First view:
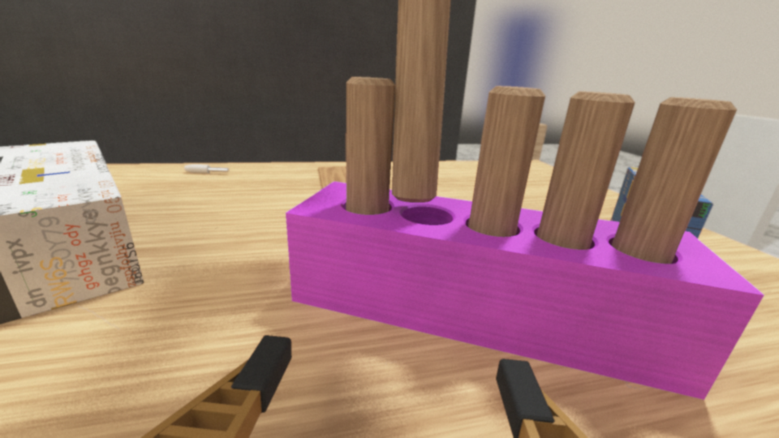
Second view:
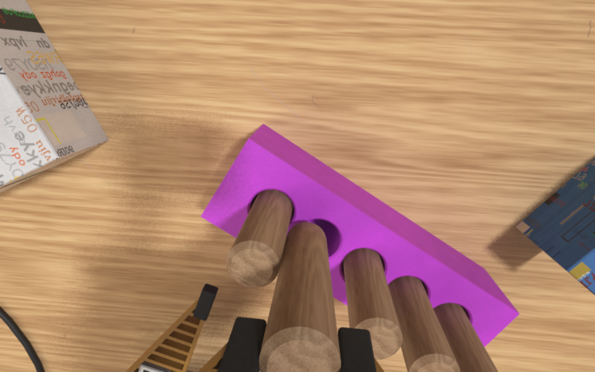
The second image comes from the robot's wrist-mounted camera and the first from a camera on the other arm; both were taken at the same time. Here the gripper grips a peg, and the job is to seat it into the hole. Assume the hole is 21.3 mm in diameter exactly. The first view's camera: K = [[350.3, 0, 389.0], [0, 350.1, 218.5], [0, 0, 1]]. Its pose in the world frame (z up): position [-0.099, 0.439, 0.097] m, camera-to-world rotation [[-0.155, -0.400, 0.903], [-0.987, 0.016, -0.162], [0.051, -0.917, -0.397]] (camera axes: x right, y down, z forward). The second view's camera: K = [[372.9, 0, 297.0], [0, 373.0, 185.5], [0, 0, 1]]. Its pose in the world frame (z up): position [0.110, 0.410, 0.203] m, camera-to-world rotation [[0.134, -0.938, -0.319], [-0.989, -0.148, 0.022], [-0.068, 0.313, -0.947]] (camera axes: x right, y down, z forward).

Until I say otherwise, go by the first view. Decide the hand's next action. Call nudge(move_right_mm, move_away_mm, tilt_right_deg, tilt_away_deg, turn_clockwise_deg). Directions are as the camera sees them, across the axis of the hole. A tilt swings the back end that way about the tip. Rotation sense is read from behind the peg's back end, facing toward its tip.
nudge(6.1, -0.4, 2, -8, 0)
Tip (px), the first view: (413, 199)
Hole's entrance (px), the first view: (427, 213)
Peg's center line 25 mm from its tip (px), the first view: (417, 136)
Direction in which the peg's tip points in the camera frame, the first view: [-0.03, 0.97, 0.26]
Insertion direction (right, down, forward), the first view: [-0.05, 0.92, 0.40]
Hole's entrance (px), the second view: (318, 240)
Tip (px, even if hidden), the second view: (306, 240)
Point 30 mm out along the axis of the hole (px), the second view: (317, 274)
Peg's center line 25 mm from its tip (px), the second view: (305, 260)
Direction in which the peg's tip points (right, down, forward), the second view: [0.04, -0.17, 0.98]
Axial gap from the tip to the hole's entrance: 5.7 mm
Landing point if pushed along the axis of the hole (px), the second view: (306, 234)
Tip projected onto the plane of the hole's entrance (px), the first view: (412, 212)
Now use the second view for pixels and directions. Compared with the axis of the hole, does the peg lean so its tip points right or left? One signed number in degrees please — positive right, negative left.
-1
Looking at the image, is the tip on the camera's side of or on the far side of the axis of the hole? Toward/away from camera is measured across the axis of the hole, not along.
Camera's side
